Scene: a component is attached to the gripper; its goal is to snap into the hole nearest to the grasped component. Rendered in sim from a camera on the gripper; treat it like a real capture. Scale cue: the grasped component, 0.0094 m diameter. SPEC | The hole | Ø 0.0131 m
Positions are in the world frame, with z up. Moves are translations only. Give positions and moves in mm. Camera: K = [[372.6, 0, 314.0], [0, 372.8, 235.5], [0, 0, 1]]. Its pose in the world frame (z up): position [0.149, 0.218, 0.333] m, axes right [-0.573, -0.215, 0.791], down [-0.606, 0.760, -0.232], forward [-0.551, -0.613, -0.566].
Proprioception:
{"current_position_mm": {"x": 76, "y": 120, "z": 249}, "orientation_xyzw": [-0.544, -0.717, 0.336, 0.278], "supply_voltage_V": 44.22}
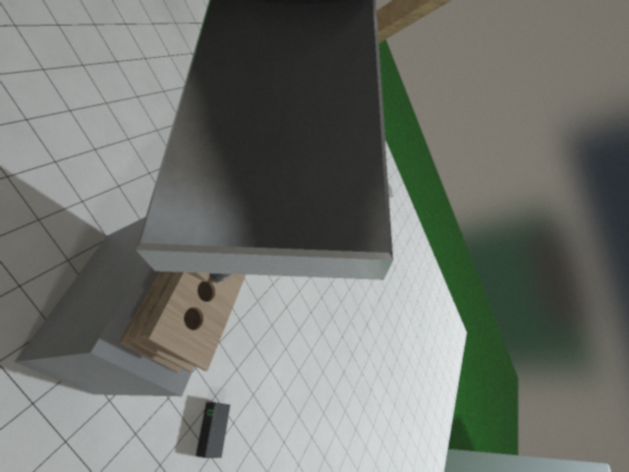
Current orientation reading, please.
[-0.544, -0.717, 0.336, 0.278]
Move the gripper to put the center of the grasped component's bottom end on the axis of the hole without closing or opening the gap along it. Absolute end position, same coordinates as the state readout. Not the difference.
{"x": 74, "y": 125, "z": 249}
